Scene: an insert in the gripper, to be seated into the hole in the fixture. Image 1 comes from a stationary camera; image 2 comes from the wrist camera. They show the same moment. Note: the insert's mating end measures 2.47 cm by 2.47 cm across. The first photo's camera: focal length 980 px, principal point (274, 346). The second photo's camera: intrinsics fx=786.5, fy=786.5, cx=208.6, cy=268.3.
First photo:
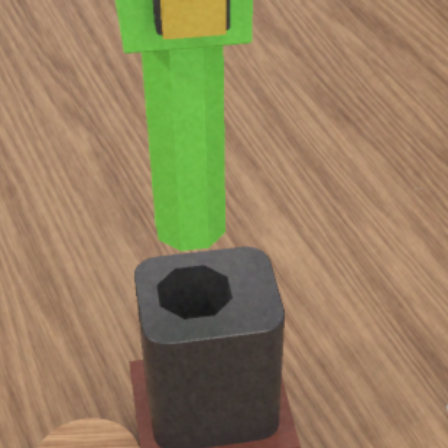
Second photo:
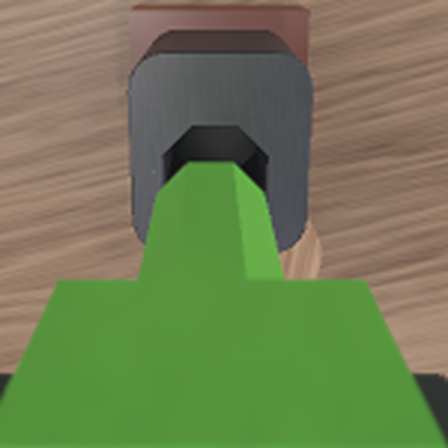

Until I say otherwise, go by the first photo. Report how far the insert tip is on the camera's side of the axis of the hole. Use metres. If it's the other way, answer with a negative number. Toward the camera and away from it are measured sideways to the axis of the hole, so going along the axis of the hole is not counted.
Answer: -0.0010

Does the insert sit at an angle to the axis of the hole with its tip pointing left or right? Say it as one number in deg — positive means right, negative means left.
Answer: 0

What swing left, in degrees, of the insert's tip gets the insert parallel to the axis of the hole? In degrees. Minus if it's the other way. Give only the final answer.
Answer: 0
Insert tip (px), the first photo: (190, 226)
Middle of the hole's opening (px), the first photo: (194, 291)
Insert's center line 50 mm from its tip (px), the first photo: (184, 113)
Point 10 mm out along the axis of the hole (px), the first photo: (193, 273)
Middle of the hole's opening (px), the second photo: (215, 177)
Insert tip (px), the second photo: (210, 214)
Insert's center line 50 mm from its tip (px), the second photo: (210, 301)
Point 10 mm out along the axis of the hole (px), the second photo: (215, 187)
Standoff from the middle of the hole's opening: 0.0326 m
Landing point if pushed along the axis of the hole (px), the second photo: (211, 178)
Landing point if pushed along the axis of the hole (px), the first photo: (193, 289)

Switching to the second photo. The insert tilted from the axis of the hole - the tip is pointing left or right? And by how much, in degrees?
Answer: 0°
